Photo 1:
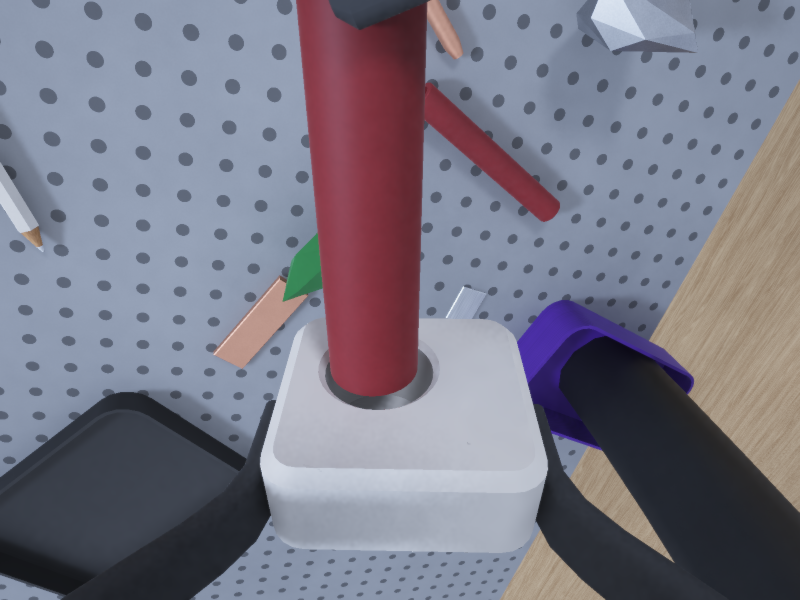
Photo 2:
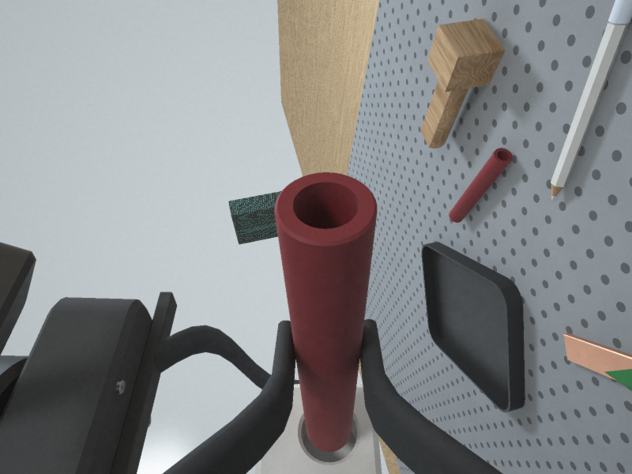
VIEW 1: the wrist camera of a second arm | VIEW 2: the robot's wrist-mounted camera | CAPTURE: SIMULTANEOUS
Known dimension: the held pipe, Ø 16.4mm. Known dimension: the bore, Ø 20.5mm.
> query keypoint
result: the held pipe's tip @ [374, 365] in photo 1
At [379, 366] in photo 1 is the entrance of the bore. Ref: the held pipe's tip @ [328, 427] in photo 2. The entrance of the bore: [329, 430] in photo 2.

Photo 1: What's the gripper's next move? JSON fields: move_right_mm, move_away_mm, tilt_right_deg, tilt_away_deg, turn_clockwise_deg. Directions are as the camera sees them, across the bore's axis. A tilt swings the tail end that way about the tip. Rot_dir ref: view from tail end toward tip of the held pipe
{"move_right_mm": 1.0, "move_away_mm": 0.1, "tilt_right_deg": 0, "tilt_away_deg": 0, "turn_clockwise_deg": 0}
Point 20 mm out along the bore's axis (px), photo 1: [377, 275]
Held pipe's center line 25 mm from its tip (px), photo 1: [370, 248]
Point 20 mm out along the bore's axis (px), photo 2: [328, 412]
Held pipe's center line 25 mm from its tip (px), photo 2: [328, 403]
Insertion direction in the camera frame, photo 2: [0.03, 0.64, 0.77]
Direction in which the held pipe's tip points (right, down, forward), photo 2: [0.03, 0.64, 0.77]
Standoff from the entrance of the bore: 0 mm
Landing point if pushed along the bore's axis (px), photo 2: [328, 428]
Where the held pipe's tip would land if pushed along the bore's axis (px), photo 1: [374, 366]
